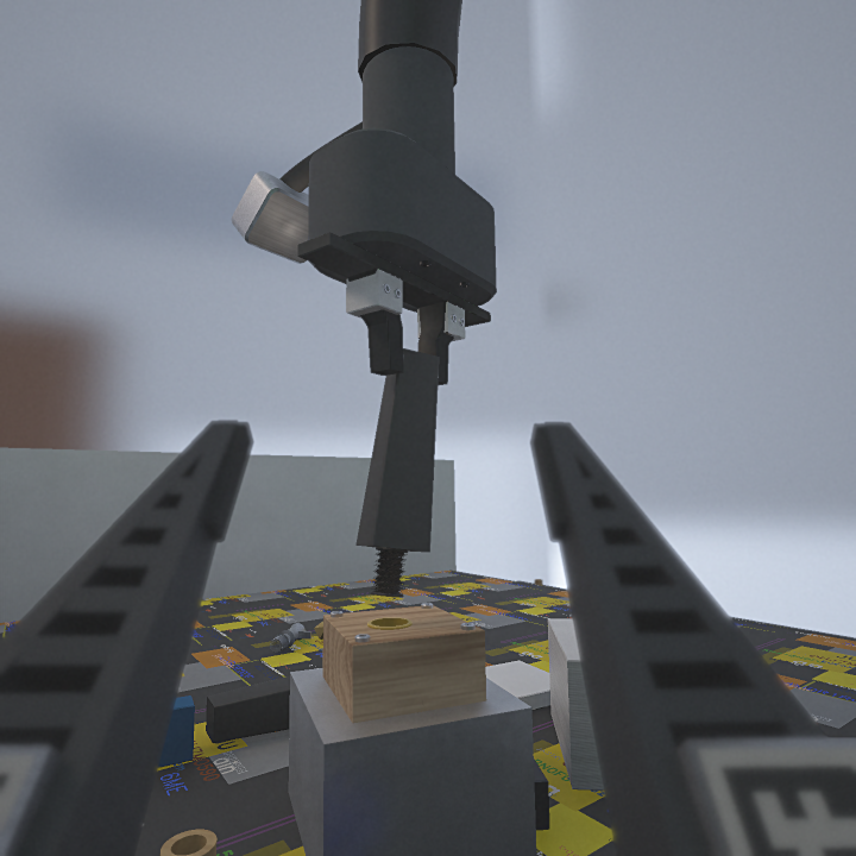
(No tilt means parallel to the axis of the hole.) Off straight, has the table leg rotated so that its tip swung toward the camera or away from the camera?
Toward the camera
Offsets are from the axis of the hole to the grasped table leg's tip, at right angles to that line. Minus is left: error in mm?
-1 mm
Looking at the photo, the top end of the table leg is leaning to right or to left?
right
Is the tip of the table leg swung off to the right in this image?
No.
